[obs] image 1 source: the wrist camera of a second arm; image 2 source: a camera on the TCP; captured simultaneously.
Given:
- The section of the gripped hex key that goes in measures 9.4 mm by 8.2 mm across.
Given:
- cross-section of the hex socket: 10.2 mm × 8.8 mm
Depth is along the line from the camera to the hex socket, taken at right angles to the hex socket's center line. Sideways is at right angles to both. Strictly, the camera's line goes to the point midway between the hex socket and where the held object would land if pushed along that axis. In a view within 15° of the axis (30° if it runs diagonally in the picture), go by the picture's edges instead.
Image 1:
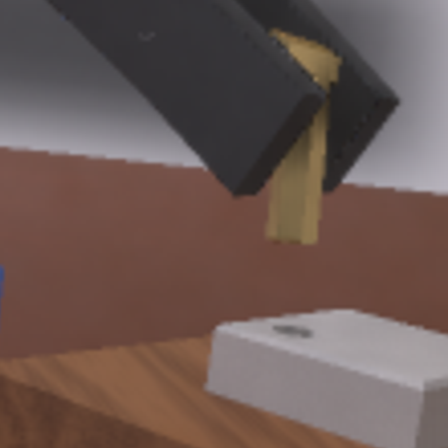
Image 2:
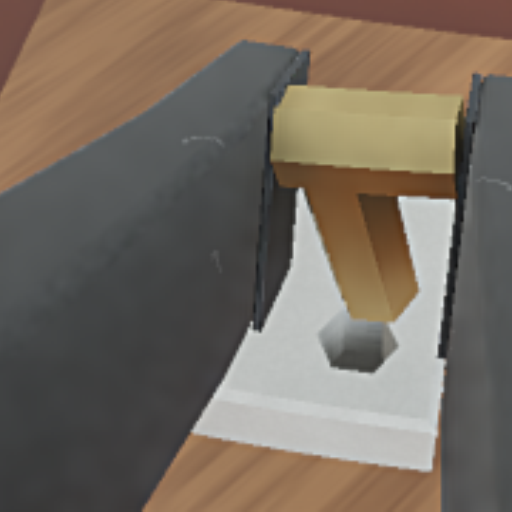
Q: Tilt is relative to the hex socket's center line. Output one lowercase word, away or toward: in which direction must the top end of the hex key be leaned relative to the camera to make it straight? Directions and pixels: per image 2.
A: away
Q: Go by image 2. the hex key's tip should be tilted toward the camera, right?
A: yes
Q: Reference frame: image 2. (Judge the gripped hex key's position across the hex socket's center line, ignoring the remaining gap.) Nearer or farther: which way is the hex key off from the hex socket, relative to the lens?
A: Nearer
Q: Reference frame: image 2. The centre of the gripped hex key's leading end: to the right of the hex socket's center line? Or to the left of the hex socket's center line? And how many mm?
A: right, 2.3 mm
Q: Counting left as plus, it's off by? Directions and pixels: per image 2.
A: -2.3 mm
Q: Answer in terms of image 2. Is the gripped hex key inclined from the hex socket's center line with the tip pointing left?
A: no
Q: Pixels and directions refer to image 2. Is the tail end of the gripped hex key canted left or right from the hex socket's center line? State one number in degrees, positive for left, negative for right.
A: 8
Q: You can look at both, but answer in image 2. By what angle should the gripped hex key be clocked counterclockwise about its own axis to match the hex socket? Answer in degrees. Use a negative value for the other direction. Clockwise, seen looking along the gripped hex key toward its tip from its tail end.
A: 0
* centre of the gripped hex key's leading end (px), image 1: (290, 242)
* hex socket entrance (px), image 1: (295, 331)
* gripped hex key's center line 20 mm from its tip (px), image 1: (301, 134)
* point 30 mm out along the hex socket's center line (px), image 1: (318, 170)
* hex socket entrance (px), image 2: (357, 340)
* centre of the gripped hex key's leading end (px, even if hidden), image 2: (378, 290)
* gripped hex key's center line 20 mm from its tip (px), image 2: (353, 206)
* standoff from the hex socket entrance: 16.3 mm
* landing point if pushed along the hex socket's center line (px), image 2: (376, 358)
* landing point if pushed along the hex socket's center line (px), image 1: (278, 330)
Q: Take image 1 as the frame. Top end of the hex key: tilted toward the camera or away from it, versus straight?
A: Away
